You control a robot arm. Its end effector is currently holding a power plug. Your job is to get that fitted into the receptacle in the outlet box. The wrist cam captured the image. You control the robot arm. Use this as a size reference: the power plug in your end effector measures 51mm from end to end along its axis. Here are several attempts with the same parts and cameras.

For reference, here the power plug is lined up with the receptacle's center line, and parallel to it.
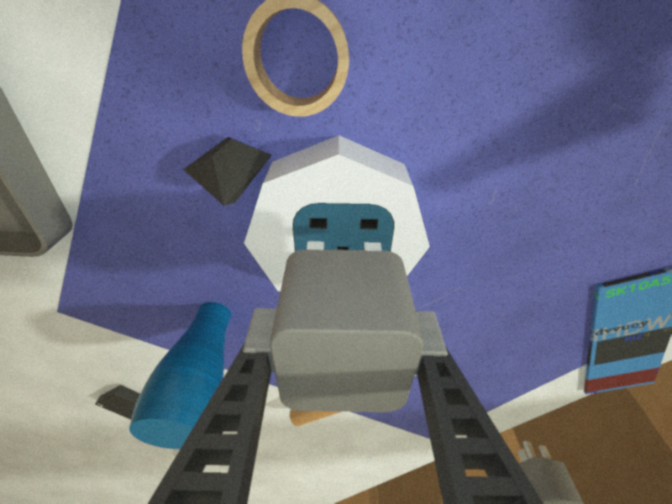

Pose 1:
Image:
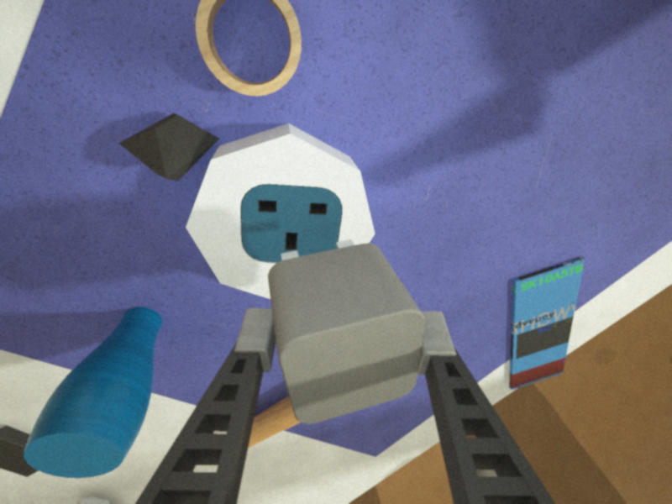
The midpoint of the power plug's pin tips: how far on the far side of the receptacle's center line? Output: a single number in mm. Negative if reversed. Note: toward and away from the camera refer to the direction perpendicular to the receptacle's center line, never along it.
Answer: 10
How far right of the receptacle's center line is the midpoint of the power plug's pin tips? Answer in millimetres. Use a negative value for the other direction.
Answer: 9
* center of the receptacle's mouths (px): [292, 227]
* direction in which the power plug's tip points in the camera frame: [-0.25, -0.55, 0.79]
